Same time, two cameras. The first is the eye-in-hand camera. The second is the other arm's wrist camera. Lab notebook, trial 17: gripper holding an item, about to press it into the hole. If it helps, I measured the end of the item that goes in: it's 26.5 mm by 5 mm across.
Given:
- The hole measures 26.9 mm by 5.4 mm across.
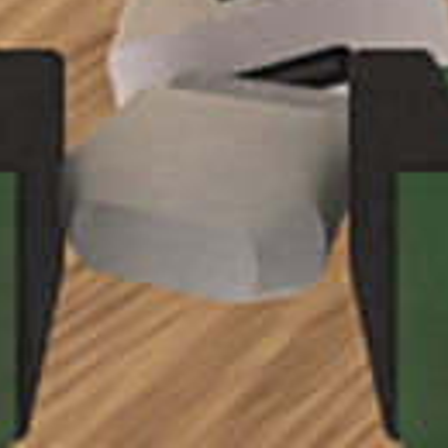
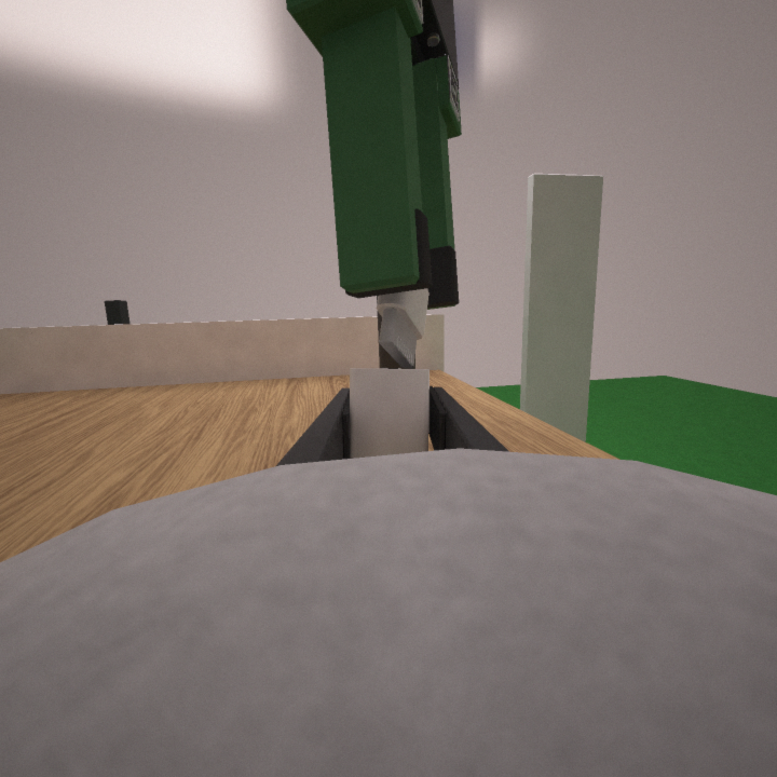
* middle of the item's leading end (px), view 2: (397, 356)
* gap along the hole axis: 4.4 mm
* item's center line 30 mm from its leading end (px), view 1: (183, 217)
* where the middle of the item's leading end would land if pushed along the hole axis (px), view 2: (397, 368)
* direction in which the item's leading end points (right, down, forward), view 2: [-0.13, 0.96, -0.26]

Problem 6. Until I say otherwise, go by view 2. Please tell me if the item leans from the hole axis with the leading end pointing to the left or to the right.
left
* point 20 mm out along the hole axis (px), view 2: (398, 310)
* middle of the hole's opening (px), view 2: (397, 368)

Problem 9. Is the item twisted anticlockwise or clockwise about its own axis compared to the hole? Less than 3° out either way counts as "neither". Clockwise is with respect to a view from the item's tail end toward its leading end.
clockwise

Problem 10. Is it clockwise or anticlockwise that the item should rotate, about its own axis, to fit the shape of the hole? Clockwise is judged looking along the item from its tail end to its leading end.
anticlockwise
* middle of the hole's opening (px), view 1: (264, 86)
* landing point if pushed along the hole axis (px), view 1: (264, 87)
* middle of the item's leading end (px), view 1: (266, 101)

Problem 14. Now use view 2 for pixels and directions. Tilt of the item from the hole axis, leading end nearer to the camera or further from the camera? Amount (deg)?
nearer, 18°
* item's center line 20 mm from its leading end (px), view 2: (404, 303)

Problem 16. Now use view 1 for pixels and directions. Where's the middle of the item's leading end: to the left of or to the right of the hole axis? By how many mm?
0.0 mm
